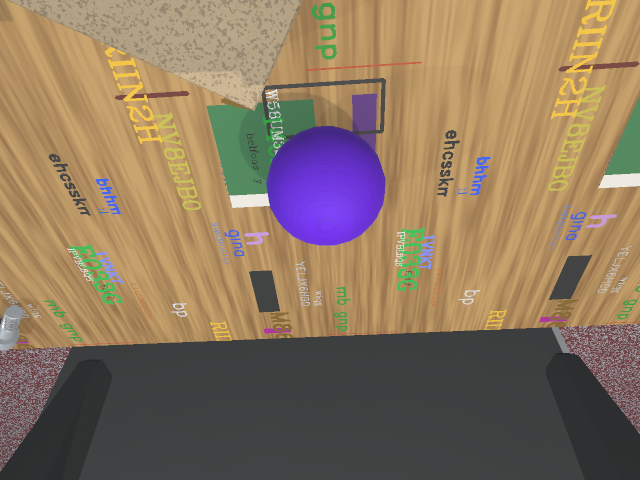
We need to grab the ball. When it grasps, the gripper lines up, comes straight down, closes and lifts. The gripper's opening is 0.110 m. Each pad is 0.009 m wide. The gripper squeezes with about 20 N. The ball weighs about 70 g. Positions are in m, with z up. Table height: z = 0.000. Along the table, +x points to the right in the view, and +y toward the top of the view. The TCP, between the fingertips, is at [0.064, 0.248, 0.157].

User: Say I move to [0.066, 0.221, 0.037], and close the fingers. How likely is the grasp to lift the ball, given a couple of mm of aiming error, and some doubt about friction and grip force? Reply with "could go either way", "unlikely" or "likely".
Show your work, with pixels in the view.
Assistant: Open fingertips: [212, 176] and [439, 172]
Their height above the table: 0.037 m
Way in: clear.
The fingers overlap it by 0.022 m from their tips.
Width at the pads: 0.054 m
Once gripped, the pads press on it about 20° from head-on.
Weight: about 70 g
Center of mass: [326, 186], 0.013 m horizontally from the middle of where it's gripped
The pads can hold that.
Answer: likely
